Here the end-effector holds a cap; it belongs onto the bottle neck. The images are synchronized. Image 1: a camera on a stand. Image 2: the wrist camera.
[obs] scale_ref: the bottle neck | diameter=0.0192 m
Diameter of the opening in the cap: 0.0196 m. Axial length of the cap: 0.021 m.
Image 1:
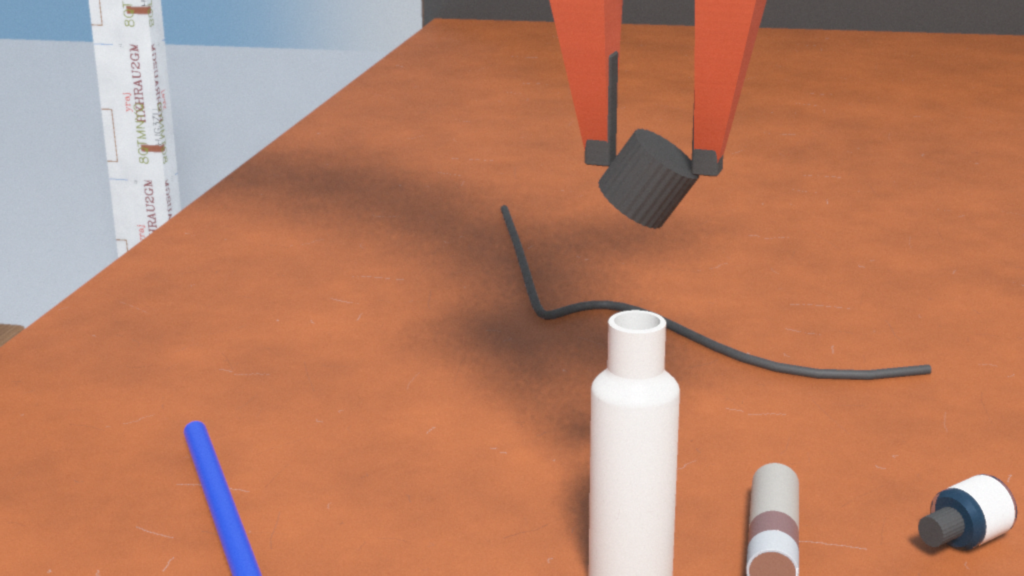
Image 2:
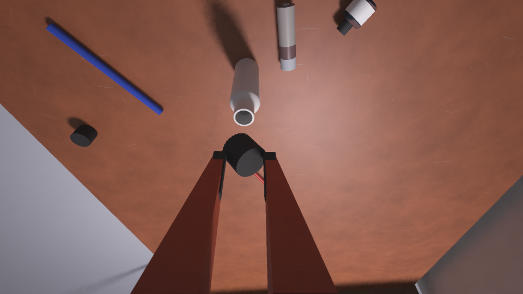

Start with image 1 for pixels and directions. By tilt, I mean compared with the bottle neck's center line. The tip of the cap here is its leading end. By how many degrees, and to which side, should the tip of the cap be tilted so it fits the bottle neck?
33.2° to the right
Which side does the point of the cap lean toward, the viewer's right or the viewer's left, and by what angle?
The viewer's left, 33.2°
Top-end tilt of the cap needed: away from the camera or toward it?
The top end needs tilting 5.2° away from the camera.
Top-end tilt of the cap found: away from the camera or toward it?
The top end is tilted 5.2° toward the camera.
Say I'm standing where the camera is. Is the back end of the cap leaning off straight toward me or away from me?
Toward
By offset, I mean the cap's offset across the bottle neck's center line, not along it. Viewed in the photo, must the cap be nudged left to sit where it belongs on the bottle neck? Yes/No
No
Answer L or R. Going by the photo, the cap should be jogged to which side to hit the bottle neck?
R
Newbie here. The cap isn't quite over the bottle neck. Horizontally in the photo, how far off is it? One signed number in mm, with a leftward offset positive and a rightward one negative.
+3.2 mm
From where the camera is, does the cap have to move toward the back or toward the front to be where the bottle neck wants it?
front
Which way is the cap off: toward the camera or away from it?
Away from the camera, 1.5 mm.
